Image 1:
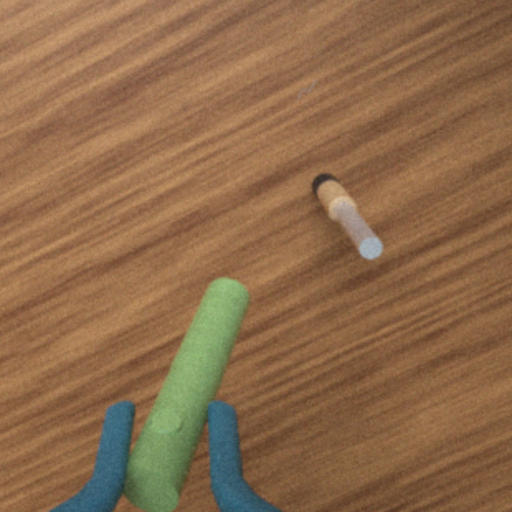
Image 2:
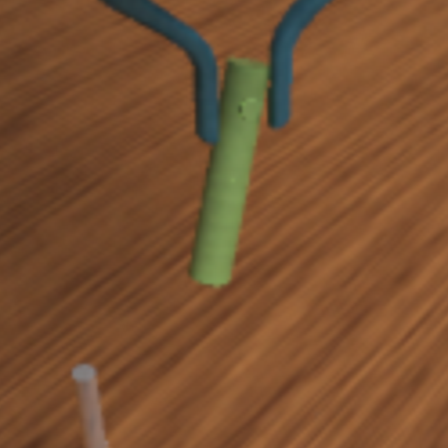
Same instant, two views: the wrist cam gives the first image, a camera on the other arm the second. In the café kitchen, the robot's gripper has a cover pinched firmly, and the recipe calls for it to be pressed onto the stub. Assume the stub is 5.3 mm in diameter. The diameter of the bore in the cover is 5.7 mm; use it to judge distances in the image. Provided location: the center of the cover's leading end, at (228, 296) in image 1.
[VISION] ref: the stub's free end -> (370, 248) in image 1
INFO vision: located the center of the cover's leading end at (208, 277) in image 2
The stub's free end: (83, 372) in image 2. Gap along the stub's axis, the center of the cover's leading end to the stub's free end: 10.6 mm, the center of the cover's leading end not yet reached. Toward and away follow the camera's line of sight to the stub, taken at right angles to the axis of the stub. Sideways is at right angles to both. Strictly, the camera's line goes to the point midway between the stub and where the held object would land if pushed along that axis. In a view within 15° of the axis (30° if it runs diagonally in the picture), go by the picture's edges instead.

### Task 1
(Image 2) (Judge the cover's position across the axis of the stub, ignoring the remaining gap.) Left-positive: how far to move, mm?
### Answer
30 mm

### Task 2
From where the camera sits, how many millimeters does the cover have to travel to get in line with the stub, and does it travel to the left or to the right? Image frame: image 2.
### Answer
30 mm, to the left

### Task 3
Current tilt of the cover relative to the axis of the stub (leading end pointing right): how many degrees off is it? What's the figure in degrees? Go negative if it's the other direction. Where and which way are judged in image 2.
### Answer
-13

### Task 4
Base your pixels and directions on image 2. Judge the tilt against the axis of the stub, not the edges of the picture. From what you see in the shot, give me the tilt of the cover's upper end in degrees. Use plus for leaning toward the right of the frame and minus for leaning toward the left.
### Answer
13°

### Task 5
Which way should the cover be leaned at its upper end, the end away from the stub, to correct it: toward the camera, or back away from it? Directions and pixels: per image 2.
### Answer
Toward the camera

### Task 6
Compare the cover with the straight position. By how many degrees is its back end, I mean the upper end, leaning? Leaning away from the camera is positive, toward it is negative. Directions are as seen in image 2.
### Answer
+16°

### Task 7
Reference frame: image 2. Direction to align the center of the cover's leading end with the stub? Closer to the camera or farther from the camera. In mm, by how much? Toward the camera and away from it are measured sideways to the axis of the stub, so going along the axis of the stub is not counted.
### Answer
16 mm closer

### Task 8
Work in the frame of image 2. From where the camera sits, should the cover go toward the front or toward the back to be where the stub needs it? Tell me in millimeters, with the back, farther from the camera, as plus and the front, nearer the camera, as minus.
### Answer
-16 mm
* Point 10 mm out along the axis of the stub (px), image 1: (383, 265)
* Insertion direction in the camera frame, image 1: [0.00, -0.23, 0.97]
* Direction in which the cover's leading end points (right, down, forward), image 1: [0.29, -0.41, 0.86]
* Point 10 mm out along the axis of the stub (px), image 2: (78, 339)
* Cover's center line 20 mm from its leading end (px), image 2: (224, 194)
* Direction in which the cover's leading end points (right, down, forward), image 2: [-0.18, 0.91, 0.37]
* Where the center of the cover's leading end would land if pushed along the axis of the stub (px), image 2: (209, 313)
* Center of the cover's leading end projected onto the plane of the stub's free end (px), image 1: (226, 276)
